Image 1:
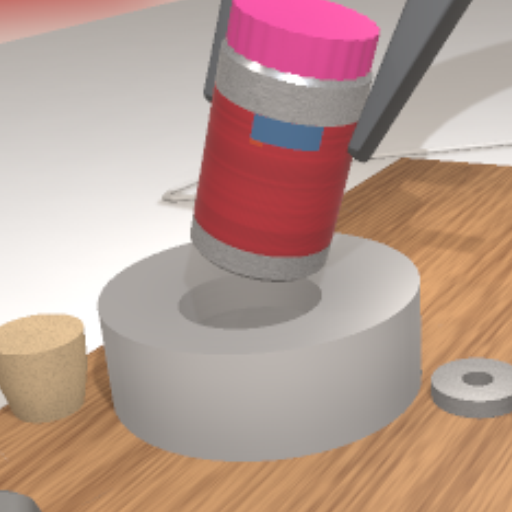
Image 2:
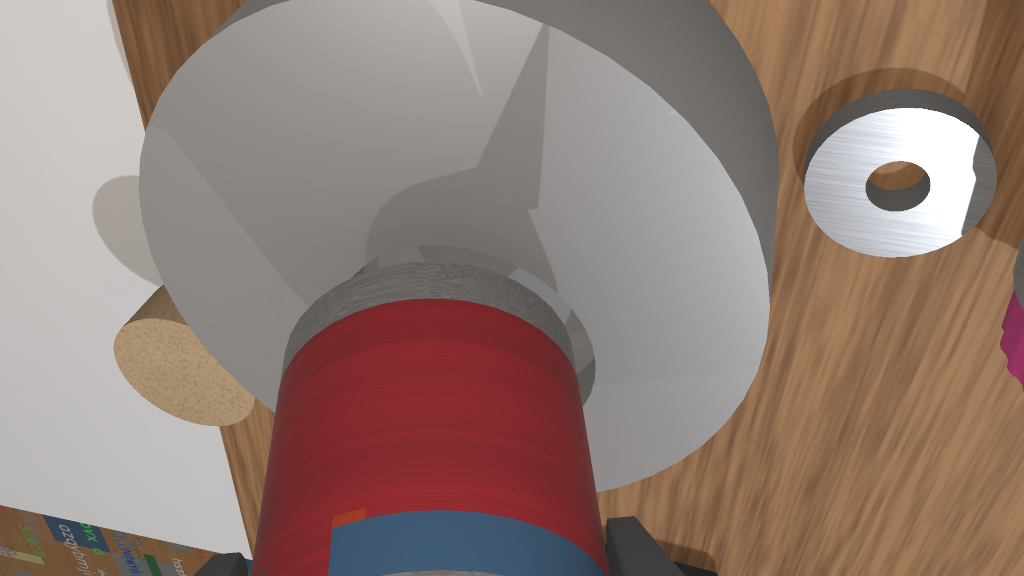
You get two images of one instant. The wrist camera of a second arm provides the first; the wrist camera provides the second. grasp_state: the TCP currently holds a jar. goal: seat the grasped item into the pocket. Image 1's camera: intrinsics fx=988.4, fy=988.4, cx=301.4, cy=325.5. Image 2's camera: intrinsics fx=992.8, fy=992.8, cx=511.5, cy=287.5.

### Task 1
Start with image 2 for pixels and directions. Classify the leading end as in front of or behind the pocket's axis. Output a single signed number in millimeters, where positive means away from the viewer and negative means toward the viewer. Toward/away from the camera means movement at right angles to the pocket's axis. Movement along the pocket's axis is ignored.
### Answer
-9.6
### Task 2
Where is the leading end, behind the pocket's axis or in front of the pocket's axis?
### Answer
in front
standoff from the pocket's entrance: 14.6 mm
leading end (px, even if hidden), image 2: x=430, y=364
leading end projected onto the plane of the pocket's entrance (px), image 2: x=454, y=308
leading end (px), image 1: x=258, y=248
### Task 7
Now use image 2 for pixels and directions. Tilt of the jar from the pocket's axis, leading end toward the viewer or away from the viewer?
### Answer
away
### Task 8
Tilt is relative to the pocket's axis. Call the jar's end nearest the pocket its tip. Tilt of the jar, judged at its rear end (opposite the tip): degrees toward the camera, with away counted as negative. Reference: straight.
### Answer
6°
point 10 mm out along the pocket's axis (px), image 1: x=247, y=271
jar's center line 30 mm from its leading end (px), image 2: x=431, y=511
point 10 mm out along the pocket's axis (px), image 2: x=448, y=389
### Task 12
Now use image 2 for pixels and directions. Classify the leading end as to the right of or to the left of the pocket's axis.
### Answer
left
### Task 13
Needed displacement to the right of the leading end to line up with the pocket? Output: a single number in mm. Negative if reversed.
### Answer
4.5
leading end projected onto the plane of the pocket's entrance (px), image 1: x=261, y=287
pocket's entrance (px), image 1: x=250, y=298
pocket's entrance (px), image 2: x=464, y=350
